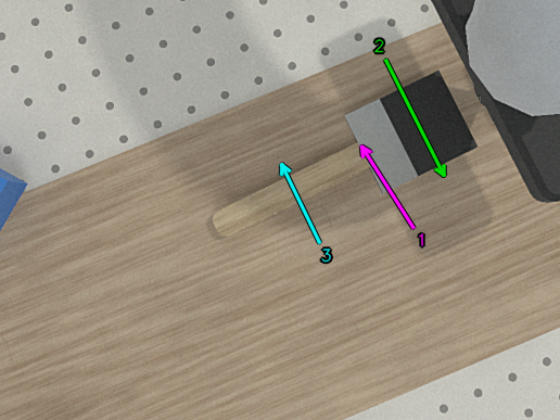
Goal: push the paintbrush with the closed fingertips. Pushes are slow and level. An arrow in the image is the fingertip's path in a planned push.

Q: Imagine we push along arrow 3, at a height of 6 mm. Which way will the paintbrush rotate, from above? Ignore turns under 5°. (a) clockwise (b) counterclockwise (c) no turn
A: a
